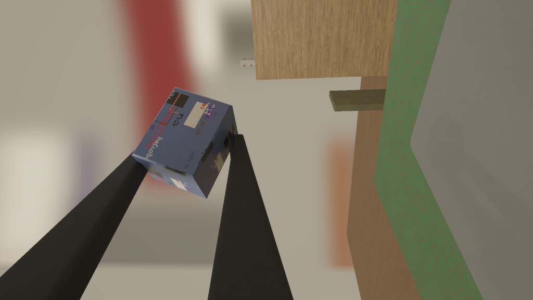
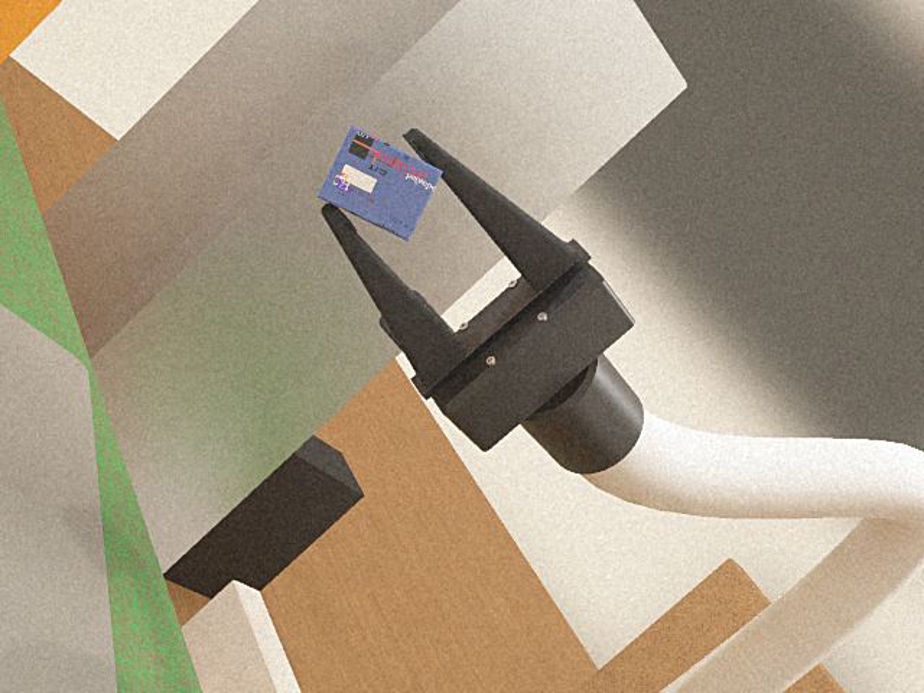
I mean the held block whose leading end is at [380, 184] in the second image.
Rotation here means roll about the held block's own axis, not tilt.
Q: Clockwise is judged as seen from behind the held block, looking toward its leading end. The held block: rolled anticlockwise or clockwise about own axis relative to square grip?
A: Clockwise
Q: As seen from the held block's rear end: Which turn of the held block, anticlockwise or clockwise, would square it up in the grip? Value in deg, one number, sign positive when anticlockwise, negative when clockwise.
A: 23
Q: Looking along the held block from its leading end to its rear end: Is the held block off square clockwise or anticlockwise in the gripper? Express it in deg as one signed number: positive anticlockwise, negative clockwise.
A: 23
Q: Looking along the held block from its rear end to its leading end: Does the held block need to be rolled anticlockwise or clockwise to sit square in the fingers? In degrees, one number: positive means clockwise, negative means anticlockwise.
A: -23
